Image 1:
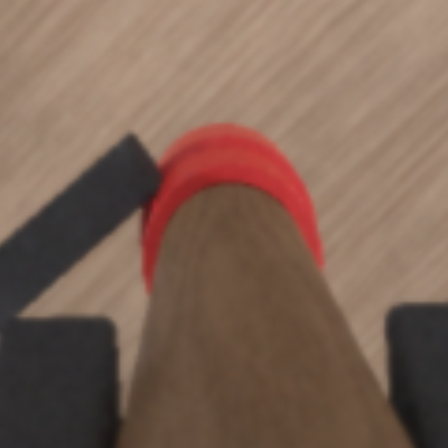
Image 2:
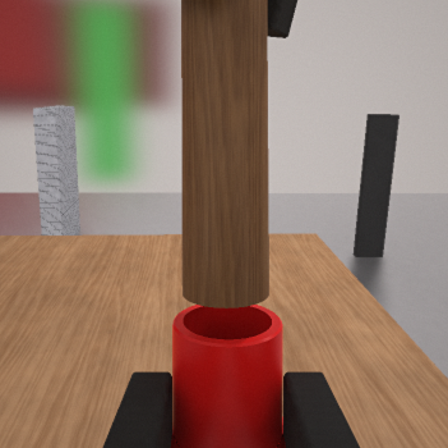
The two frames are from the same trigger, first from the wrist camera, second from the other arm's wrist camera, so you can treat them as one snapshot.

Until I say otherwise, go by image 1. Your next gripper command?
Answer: It's lined up and straight, so push it straight in.
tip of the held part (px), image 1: [233, 266]
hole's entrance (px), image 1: [232, 261]
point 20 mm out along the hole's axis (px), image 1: [237, 297]
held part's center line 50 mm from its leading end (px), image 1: [250, 392]
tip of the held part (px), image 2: [225, 292]
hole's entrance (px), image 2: [227, 319]
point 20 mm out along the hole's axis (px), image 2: [227, 225]
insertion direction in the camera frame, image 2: [0.00, 1.00, -0.02]
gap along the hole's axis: 0.0057 m
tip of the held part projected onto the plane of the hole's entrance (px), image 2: [225, 318]
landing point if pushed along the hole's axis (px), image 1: [232, 257]
